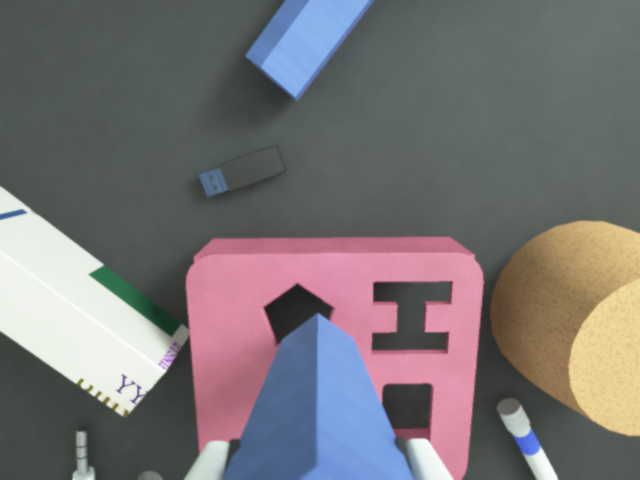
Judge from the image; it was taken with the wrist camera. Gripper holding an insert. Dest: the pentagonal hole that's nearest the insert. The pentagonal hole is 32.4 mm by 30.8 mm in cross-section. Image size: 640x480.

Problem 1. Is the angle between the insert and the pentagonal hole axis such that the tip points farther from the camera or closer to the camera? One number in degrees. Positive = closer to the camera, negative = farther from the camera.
-15
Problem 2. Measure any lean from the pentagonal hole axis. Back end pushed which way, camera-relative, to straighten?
Away from the camera.
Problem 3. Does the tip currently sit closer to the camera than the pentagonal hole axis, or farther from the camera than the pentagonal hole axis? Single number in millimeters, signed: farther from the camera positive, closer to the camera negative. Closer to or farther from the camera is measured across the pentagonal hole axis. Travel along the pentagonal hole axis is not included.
8.1
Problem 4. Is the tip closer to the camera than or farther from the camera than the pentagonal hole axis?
farther
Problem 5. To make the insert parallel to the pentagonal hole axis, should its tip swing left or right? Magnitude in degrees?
1° left
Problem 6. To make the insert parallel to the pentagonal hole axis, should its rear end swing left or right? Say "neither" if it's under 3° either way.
neither
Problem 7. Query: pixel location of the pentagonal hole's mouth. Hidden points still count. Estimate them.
(297, 319)
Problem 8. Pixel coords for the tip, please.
(318, 350)
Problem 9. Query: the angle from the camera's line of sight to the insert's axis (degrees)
13
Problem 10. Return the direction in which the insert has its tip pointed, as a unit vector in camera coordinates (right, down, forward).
[0.00, 0.04, 1.00]
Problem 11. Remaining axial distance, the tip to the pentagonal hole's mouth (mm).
13.3 mm
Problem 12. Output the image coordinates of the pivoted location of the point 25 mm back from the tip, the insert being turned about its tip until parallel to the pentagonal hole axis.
(318, 383)
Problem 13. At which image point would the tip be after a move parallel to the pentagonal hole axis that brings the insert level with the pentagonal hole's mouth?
(317, 336)
